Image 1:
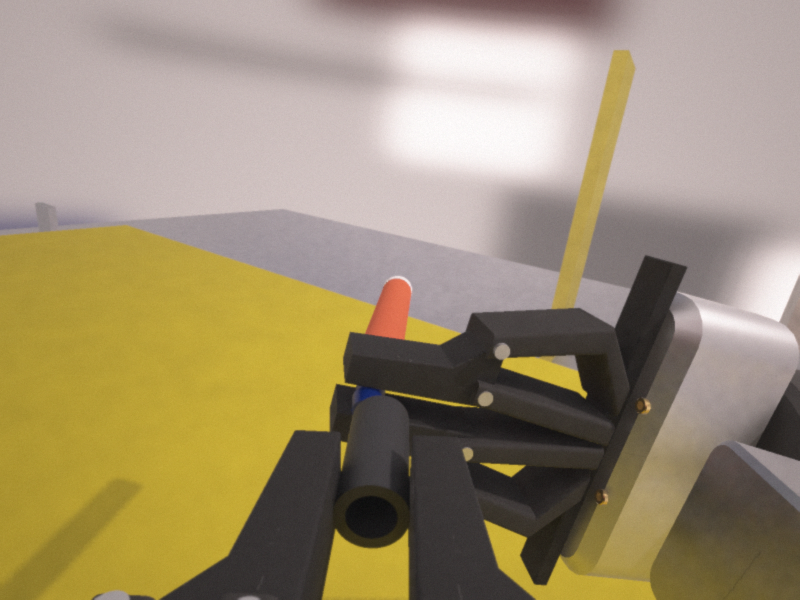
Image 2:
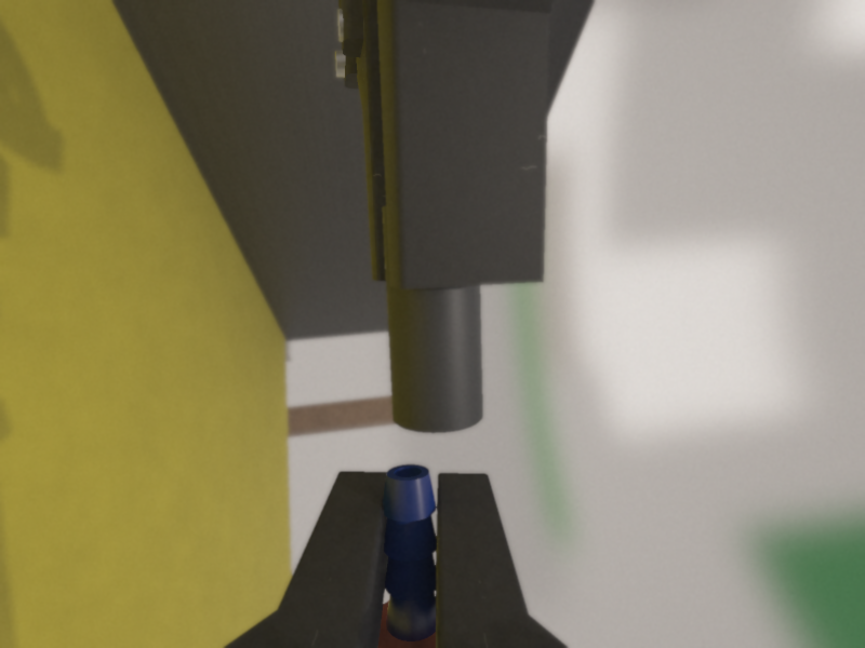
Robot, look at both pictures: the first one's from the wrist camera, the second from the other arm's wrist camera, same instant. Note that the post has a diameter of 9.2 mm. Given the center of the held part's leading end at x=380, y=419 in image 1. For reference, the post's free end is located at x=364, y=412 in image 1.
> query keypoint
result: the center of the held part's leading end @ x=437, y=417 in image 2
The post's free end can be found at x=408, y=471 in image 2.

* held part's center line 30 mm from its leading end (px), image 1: x=372, y=508
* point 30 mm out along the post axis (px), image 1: x=344, y=485
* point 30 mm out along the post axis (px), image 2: x=401, y=291
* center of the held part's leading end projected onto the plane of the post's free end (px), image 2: x=439, y=481
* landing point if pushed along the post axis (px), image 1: x=384, y=399
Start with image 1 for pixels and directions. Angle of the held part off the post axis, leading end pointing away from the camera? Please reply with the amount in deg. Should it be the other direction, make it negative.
0
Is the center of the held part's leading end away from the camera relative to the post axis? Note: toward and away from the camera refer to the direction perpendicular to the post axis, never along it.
no
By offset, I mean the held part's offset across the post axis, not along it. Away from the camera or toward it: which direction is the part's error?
Toward the camera.
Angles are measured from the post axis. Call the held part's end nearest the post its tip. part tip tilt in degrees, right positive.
-3
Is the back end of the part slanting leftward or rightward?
It slants rightward.
